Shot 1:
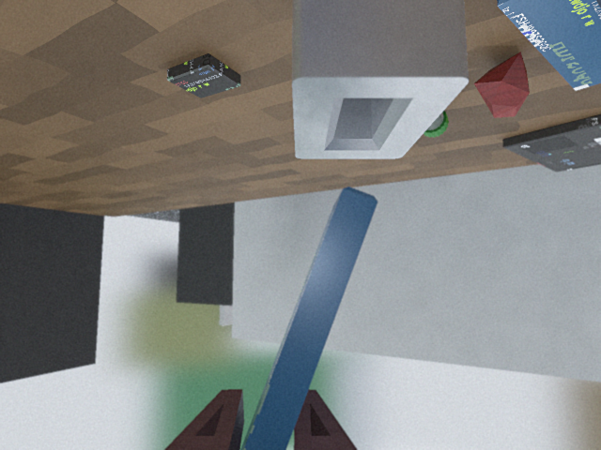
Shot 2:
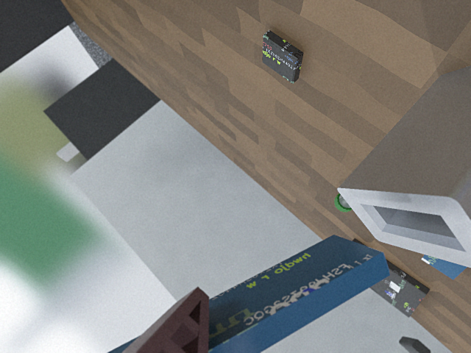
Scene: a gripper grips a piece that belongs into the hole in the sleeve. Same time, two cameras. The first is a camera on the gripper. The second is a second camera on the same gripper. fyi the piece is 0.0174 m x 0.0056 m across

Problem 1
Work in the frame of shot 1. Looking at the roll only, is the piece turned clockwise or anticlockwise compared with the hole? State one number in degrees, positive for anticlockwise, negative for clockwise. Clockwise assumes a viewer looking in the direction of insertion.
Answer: 0
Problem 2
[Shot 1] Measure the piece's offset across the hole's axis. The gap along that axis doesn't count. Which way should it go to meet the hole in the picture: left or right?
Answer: Right
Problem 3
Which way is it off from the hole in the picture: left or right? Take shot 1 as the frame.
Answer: Left
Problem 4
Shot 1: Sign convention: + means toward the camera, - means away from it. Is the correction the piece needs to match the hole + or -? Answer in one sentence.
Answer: The correction is +.
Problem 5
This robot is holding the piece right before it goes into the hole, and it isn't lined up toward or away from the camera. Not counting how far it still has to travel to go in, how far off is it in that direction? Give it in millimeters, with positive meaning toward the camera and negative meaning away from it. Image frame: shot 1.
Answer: -5.1 mm
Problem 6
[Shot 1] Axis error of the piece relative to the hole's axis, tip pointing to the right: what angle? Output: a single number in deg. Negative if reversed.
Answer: 21
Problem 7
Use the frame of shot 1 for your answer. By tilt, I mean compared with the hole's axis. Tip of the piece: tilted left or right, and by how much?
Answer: Right by 21°
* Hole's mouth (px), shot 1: [360, 128]
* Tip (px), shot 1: [354, 199]
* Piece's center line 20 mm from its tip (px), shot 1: [313, 309]
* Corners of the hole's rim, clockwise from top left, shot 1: [345, 103], [397, 103], [372, 147], [333, 147]
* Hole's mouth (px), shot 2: [406, 224]
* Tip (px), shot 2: [361, 251]
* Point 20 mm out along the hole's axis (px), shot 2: [353, 289]
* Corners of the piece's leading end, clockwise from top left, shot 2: [338, 236], [383, 252], [389, 269], [343, 250]
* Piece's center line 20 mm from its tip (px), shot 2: [291, 289]
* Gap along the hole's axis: 10.7 mm
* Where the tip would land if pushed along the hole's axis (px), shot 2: [387, 219]
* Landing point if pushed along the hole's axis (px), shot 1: [353, 139]
